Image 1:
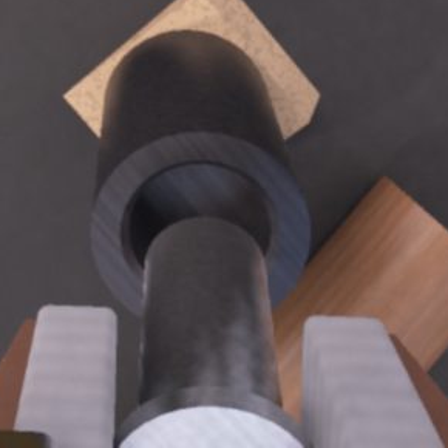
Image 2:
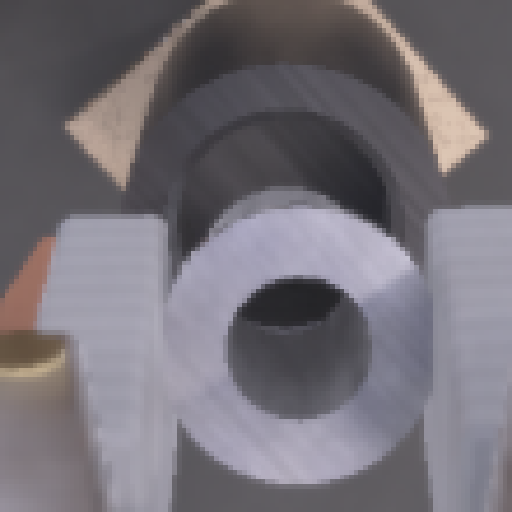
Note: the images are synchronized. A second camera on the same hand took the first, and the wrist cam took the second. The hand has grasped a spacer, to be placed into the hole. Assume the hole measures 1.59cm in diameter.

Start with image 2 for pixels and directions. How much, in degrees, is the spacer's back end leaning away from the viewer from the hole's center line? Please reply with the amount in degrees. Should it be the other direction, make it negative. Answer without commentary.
-7

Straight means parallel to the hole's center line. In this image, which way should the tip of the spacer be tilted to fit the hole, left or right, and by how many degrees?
Right, 2 degrees

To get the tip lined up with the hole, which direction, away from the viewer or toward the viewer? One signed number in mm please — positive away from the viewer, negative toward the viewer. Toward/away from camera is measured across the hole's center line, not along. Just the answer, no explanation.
-1

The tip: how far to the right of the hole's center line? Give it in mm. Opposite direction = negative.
0

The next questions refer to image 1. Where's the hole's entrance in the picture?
(200, 235)

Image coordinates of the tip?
(204, 268)

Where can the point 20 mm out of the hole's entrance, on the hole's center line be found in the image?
(213, 351)

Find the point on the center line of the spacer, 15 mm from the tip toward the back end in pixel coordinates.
(208, 382)

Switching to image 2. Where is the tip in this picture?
(285, 274)

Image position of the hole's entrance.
(284, 228)

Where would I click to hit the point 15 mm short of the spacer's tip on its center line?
(292, 313)

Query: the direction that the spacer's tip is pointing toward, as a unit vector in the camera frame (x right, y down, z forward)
[0.01, -0.25, 0.97]

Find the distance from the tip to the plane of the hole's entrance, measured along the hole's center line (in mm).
8

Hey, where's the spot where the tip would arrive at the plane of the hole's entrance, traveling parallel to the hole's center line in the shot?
(285, 242)

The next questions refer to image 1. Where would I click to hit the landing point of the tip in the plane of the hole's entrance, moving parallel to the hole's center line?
(199, 226)
